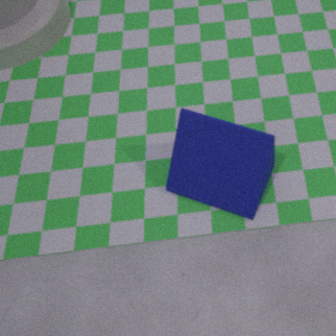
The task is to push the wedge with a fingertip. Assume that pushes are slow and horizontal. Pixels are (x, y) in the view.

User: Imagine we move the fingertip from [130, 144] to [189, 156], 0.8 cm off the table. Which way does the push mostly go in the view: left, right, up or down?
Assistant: right

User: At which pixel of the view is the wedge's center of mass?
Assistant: [222, 161]

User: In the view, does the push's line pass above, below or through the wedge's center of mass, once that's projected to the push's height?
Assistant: Through it

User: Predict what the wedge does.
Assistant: It slides along with almost no turn.
